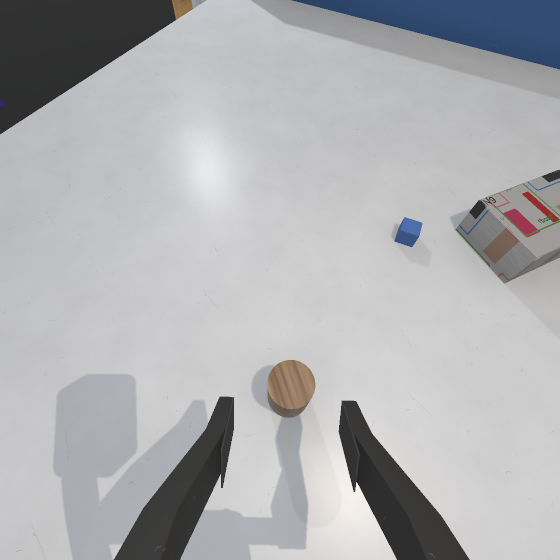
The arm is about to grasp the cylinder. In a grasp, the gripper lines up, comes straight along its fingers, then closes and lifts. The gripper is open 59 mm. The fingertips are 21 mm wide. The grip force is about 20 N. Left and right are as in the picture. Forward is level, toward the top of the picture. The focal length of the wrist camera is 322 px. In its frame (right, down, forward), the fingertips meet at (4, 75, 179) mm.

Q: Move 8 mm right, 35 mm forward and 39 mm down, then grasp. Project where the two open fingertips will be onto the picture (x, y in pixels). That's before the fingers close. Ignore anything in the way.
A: (253, 368) and (335, 371)

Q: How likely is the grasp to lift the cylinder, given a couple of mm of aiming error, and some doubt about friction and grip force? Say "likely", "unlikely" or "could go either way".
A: could go either way
